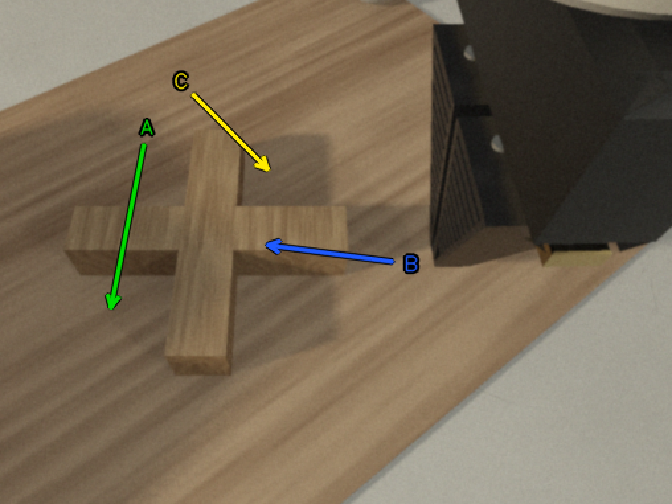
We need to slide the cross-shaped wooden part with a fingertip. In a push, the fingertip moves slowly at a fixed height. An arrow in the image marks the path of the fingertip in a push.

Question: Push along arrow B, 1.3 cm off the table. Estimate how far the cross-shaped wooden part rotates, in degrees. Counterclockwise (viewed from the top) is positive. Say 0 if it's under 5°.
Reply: 0
